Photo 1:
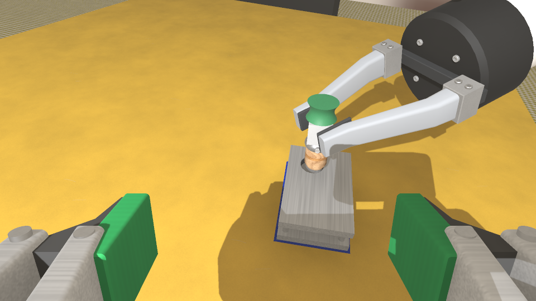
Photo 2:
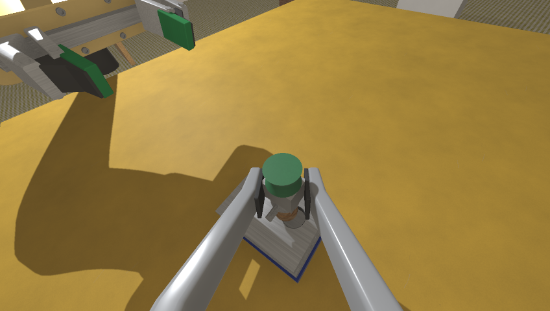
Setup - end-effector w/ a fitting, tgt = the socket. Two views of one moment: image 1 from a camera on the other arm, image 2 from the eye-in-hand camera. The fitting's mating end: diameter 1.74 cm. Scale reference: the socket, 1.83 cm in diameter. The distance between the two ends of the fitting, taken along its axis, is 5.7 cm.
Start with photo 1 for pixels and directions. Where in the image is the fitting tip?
(315, 164)

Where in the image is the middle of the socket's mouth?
(312, 164)

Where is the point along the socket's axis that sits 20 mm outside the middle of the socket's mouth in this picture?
(315, 146)

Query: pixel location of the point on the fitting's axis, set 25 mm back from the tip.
(318, 139)

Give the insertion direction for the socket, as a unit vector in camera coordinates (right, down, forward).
[-0.04, 0.73, 0.69]

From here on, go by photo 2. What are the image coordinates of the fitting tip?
(286, 212)

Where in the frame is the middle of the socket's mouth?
(293, 216)

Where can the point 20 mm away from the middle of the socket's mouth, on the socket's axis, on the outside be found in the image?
(290, 205)

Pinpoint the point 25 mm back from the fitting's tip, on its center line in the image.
(284, 196)

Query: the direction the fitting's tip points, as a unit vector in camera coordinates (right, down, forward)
[0.08, 0.64, 0.76]

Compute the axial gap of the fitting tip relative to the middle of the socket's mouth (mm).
6

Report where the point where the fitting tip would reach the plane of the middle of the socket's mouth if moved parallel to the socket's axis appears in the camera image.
(287, 215)

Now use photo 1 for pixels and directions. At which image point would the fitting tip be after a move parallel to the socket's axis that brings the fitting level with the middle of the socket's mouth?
(314, 169)

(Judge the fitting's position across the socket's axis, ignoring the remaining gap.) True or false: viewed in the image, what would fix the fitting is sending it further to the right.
False

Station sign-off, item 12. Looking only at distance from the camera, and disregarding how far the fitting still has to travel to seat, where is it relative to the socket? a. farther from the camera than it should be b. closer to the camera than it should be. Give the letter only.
b

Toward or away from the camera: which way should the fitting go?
Away from the camera

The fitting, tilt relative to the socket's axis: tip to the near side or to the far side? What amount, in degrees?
4 degrees to the near side

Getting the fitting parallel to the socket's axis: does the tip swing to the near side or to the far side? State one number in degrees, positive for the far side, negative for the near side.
4

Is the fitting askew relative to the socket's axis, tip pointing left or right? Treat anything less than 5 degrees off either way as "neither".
neither

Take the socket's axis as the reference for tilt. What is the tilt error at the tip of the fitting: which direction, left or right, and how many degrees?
Right, 3°

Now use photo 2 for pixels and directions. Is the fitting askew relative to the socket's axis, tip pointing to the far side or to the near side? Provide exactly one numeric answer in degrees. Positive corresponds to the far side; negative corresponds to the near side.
1

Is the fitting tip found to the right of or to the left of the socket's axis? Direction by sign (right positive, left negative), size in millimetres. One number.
-5

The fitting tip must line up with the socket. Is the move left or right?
right
